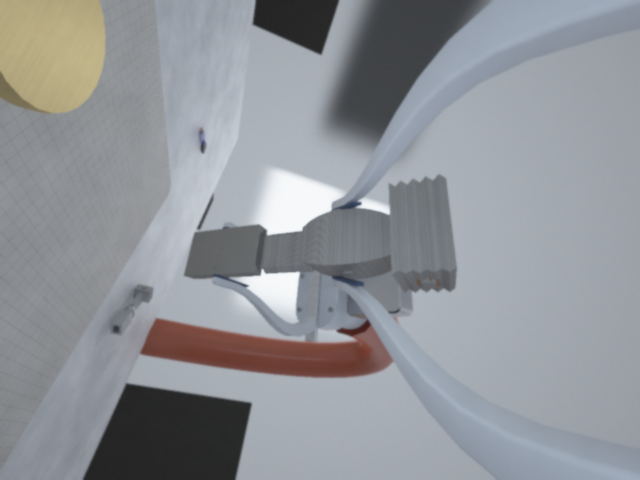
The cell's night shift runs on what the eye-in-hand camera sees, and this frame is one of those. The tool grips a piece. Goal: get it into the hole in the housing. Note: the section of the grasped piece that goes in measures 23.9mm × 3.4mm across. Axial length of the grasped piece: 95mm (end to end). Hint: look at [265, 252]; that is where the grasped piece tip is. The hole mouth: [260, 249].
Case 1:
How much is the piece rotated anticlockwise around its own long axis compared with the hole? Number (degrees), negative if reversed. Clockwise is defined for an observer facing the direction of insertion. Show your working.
Across its tip, its midline runs from [262, 272] to [268, 234]
Matched to the hole, that would run from [262, 272] to [268, 234]
So it's rolled about 0°
Answer: 0
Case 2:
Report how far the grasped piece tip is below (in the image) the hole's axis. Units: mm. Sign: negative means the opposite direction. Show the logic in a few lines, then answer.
Tip at [265, 252], hole at [260, 249]
Gap along the axis ≈ 7.6 mm
Pushed straight in, it lands at [254, 253]
Its miss has a component of 3.4 px toward the bottom of the picture
Scale that way ≈ 1.73 px/mm
Offset = 3.4 / 1.73 = 2.0 mm
Answer: +2.0
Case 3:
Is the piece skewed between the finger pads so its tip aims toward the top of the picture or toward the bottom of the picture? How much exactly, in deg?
Down, 4 degrees
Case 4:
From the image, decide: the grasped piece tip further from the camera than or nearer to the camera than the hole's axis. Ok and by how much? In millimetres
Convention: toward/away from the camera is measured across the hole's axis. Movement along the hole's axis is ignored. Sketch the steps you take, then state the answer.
Tip at [265, 252], hole at [260, 249]
Gap along the axis ≈ 7.6 mm
Pushed straight in, it lands at [254, 253]
Its miss has a component of 6.8 px nearer to the camera
Scale that way ≈ 1.02 px/mm
Offset = 6.8 / 1.02 = 6.7 mm
Answer: Nearer, 6.7 mm
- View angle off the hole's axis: 55 degrees
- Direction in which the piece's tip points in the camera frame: [-0.92, 0.09, 0.38]
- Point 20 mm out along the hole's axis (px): [290, 247]
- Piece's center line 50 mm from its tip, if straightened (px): [351, 245]
